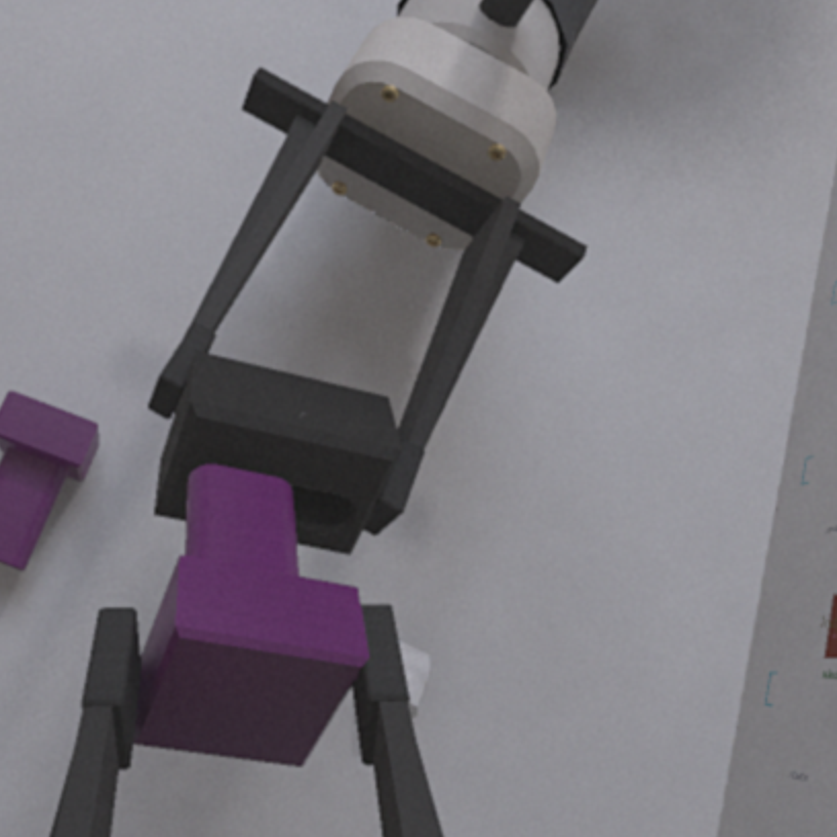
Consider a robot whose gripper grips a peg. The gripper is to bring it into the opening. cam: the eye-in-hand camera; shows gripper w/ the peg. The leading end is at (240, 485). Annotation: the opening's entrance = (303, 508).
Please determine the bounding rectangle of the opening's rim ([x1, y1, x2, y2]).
[254, 485, 352, 529]
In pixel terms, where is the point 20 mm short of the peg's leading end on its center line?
(242, 566)
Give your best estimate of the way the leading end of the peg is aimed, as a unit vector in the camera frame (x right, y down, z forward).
[-0.04, -0.53, 0.84]
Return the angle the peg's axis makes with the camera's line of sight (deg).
45 degrees
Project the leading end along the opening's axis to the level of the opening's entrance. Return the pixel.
(240, 466)
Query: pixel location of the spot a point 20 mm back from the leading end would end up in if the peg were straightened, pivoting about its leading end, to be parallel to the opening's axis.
(240, 562)
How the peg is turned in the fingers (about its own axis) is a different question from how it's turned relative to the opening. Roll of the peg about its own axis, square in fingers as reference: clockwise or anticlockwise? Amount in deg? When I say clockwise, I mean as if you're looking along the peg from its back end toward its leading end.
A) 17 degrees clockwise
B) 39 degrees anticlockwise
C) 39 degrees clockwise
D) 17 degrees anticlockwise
A
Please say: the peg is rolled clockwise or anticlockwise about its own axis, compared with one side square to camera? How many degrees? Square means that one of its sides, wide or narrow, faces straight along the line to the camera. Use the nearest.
Clockwise, 18 degrees
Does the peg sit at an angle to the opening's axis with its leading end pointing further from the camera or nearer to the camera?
Nearer
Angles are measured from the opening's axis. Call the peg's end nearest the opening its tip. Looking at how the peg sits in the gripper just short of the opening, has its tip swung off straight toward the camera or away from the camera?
Its tip has swung 3° toward the camera.
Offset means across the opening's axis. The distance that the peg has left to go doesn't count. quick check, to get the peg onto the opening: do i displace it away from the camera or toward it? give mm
away from the camera, 12.4 mm
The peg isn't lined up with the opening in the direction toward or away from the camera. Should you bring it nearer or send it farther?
Farther
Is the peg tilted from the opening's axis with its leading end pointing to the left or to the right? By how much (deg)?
Left, 1 degree
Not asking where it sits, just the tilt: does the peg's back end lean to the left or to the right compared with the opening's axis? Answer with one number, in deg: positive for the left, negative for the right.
-1
